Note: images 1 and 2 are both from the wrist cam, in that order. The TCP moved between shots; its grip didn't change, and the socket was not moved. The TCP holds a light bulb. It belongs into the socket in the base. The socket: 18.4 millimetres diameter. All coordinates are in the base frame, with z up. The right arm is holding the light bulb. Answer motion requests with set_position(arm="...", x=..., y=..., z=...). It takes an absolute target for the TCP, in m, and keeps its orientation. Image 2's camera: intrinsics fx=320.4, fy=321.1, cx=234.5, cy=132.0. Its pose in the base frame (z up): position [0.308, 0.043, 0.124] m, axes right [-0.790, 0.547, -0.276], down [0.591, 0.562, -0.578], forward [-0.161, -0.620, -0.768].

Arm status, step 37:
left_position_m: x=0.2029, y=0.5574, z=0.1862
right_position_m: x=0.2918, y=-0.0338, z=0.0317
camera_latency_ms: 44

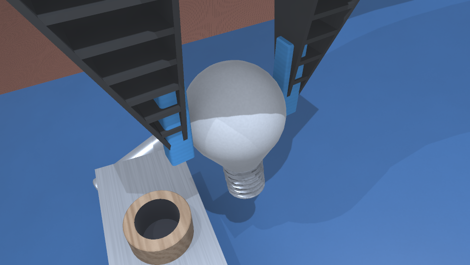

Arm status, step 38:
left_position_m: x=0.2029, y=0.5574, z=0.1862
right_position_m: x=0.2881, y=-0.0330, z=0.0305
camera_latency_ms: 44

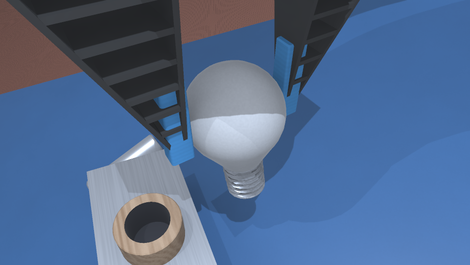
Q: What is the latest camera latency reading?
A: 44 ms
